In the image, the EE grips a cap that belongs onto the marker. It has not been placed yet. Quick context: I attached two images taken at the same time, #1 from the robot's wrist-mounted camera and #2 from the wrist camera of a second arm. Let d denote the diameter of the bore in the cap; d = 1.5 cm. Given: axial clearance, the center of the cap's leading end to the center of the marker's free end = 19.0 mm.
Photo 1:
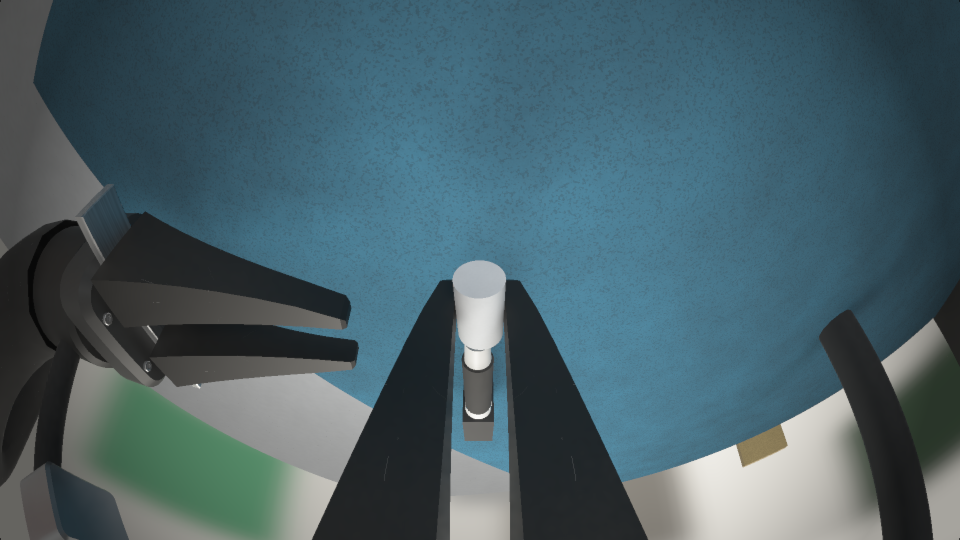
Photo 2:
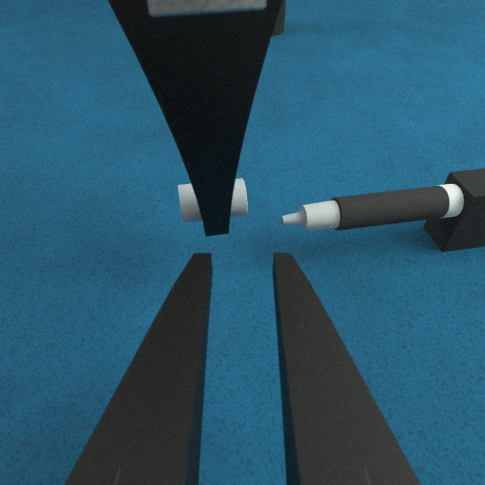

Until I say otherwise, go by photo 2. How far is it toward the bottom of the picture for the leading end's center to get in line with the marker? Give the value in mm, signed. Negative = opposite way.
13.2

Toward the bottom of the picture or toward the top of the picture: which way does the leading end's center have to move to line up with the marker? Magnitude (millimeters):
Down, 13.2 mm

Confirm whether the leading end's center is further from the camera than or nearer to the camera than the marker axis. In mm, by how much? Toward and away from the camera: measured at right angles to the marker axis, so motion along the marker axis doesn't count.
Nearer, 9.8 mm

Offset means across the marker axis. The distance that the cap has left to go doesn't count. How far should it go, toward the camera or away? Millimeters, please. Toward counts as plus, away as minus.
-9.8 mm

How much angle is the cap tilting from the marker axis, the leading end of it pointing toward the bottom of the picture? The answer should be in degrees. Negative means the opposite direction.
0
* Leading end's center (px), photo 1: (480, 331)
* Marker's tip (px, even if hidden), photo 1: (477, 327)
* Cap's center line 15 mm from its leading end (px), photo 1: (479, 306)
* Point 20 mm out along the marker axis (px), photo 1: (477, 298)
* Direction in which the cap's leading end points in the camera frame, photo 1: [0.02, 0.72, 0.69]
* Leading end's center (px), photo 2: (244, 196)
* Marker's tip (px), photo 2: (282, 220)
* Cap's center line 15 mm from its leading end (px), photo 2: (211, 200)
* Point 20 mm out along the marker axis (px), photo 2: (242, 225)
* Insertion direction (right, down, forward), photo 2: [0.99, -0.12, 0.11]
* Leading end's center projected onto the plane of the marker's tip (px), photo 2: (284, 192)
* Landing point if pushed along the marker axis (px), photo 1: (480, 357)

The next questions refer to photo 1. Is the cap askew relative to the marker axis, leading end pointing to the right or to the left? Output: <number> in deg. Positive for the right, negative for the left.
1

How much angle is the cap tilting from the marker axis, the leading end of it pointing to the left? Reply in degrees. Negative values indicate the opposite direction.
-1
